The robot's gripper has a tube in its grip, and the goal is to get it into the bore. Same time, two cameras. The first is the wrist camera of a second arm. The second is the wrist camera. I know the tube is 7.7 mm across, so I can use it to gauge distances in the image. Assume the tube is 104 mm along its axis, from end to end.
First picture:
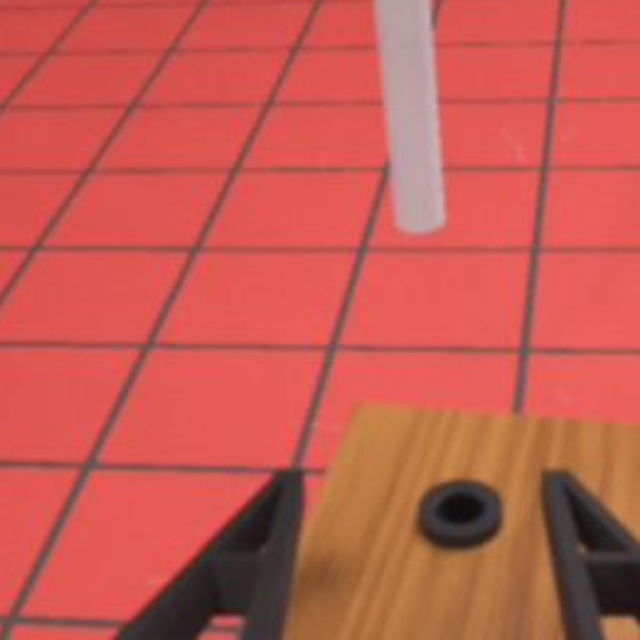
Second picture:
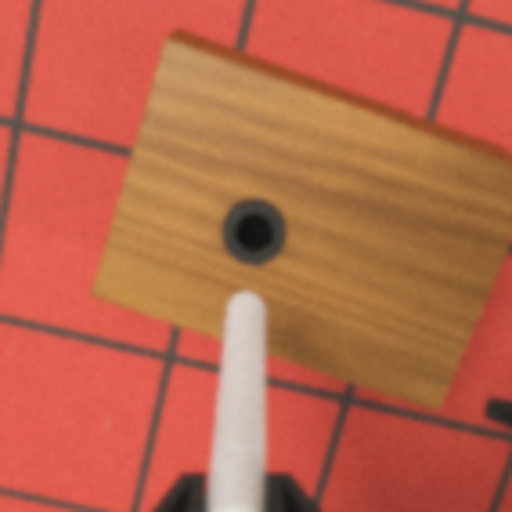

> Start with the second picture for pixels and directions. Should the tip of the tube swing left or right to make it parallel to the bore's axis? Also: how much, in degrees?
0.9 degrees left
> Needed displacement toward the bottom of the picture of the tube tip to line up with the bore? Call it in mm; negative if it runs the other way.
-3.2
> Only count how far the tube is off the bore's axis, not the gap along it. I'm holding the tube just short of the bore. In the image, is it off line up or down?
down
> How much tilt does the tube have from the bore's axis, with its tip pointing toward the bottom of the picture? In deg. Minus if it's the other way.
0.0
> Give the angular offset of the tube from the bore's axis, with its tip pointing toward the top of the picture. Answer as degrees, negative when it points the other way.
0.0
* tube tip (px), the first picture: (419, 220)
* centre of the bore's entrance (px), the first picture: (459, 506)
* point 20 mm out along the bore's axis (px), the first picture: (454, 422)
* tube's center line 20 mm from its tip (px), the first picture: (409, 97)
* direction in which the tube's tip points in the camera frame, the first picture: [0.07, 0.76, 0.65]
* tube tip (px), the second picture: (246, 311)
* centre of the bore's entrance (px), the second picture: (254, 233)
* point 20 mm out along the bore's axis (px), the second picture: (254, 252)
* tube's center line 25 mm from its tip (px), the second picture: (244, 348)
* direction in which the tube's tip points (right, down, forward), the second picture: [0.02, -0.42, 0.91]
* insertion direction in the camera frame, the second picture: [0.01, -0.42, 0.91]
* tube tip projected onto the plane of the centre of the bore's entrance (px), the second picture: (245, 246)
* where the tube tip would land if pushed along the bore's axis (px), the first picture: (441, 501)
